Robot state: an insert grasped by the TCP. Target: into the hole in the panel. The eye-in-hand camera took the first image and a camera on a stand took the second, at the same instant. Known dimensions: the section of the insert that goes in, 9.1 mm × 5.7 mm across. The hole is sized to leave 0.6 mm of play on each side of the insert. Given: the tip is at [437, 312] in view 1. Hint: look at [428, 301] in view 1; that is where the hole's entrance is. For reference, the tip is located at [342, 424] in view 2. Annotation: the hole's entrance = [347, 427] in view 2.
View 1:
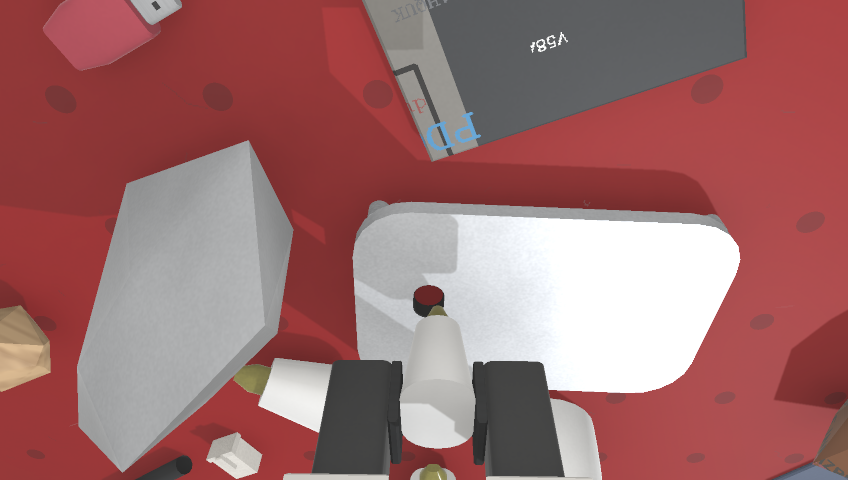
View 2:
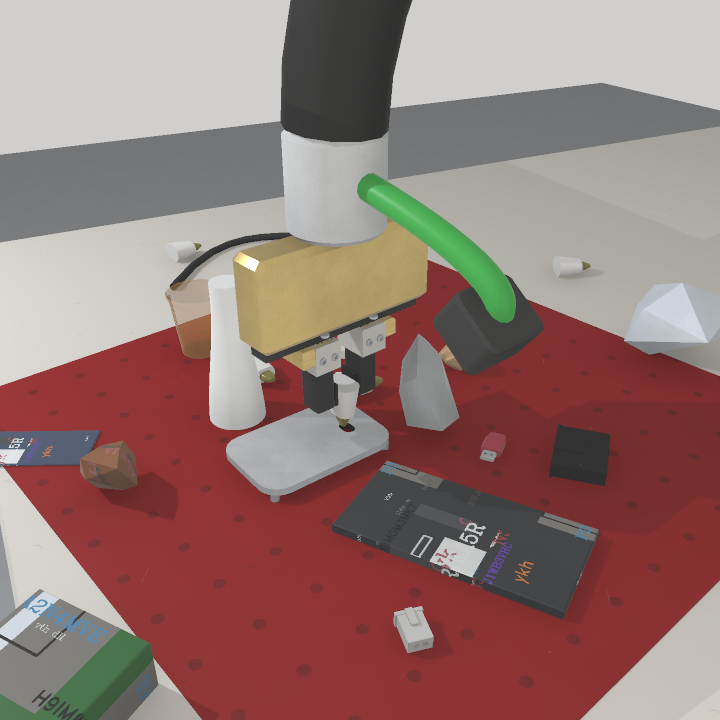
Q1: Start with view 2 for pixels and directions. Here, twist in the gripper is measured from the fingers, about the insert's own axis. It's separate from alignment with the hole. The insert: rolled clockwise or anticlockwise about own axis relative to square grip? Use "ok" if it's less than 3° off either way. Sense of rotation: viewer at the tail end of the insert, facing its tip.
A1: ok
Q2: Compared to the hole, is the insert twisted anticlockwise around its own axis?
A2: Yes
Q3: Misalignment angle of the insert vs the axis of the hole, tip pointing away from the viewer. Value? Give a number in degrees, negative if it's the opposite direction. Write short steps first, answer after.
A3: Tip at [342, 424]
20 mm back along its center line: [342, 395]
If it were straight, that would be at [342, 395]
The difference has a component of 0.0 px toward the viewer
At about 0.93 px/mm, that's 0.0 / 0.93 = 0.0 mm
Its tail end leans asin(0.0 / 20) = 0° that way
=> 0
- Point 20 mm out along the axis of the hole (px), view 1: [427, 367]
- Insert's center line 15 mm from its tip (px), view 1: [437, 361]
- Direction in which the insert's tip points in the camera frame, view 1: [0.02, -0.61, 0.79]
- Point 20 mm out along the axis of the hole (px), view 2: [346, 398]
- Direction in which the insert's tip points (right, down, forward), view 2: [0.01, 0.87, 0.49]
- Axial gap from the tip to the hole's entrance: 2.2 mm
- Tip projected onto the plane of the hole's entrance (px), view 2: [342, 427]
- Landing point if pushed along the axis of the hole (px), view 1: [437, 305]
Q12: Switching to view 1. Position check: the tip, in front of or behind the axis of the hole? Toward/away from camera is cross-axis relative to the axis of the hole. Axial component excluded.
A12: Behind
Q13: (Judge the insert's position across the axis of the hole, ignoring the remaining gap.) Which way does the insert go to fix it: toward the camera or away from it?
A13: Toward the camera, 1.2 mm.
